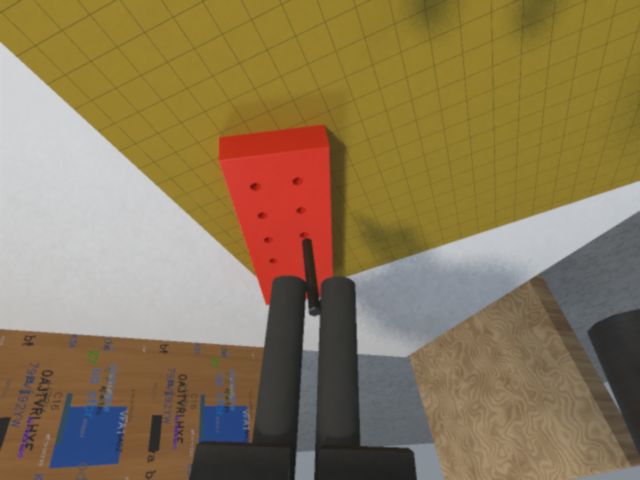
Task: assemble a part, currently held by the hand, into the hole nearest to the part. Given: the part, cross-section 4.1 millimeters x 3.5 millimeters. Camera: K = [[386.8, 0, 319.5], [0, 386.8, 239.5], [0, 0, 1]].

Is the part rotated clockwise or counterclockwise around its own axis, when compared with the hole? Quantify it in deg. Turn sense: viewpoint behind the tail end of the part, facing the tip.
Hard to tell from this view: somewhere between 9 degrees clockwise and 22 degrees counterclockwise. A closer look or another angle would help.
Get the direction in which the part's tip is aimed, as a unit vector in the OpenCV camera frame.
[-0.10, -0.60, 0.80]
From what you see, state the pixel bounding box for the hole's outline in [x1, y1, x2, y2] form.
[292, 177, 303, 185]
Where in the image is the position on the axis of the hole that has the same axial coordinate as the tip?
(306, 237)
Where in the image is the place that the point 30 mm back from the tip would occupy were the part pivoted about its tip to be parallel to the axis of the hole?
(318, 317)
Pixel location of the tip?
(306, 241)
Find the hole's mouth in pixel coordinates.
(297, 181)
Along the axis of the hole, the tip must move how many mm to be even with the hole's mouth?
29 mm
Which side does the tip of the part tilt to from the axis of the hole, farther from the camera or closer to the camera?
Farther
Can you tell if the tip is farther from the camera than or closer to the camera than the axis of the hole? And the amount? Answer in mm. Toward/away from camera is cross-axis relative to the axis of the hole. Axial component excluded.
Farther, 2 mm
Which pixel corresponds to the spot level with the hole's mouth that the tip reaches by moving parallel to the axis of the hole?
(298, 185)
